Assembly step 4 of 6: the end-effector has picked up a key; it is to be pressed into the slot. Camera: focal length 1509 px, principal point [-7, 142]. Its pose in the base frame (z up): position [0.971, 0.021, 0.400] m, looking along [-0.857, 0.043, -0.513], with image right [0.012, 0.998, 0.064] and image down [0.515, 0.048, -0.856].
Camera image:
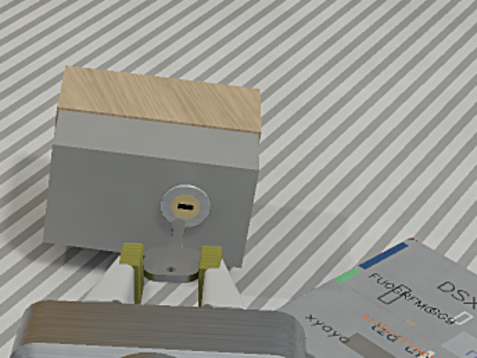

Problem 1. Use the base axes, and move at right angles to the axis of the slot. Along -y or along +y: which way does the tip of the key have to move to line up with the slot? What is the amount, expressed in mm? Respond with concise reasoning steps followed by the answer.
Move right ≈ 2.8 mm, along [0.15, 0.99, 0.08]
Move farther from the camera ≈ -0.8 mm, along [0.01, 0.08, -1.00]
y: 2.8 × 0.99 + -0.8 × 0.08 = 2.7 mm
Answer: 2.7 mm +y

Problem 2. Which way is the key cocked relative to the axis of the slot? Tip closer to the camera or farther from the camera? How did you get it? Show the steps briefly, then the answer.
If it were straight, the key would be seen about 33° from end-on
It's seen about 29° from end-on
Its tail end leans 33 - 29 = 4° closer to the camera, so its tip points farther from the camera
Answer: farther

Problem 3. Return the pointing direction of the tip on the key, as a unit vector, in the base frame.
[-0.98, 0.19, -0.08]

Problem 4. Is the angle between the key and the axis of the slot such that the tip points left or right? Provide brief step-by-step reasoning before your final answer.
Tip at [178, 220]
30 mm back along its center line: [173, 255]
If it were straight, that would be at [176, 260]
The difference has a component of 2.9 px left
At about 2.44 px/mm, that's 2.9 / 2.44 = 1.2 mm
Its tail end leans asin(1.2 / 30) = 2° that way, so its tip points right
Answer: right

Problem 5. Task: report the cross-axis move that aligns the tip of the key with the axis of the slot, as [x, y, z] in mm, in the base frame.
[0.4, 2.7, 1.0]

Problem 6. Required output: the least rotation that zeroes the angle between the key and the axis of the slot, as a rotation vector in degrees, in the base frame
[1, 4, 3]

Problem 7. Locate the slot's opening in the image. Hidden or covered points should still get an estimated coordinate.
[185, 206]

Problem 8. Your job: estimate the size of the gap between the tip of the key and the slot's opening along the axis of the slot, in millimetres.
10.3
